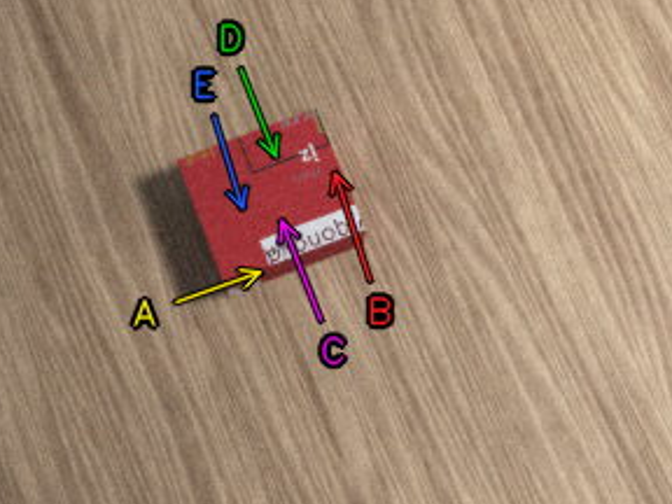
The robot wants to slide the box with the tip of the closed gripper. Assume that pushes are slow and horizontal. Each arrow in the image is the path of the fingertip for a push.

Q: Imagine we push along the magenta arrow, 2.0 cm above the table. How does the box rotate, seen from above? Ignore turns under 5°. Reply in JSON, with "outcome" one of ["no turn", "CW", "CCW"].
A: {"outcome": "no turn"}
